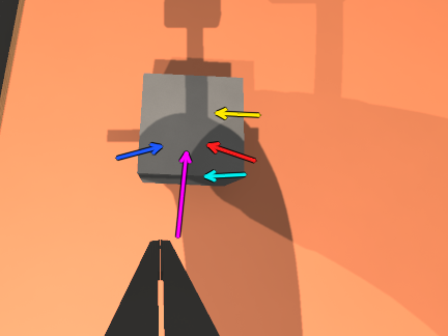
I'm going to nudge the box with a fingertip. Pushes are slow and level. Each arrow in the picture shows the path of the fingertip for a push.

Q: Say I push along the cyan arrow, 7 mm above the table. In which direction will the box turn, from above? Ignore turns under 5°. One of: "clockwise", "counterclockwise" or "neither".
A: clockwise
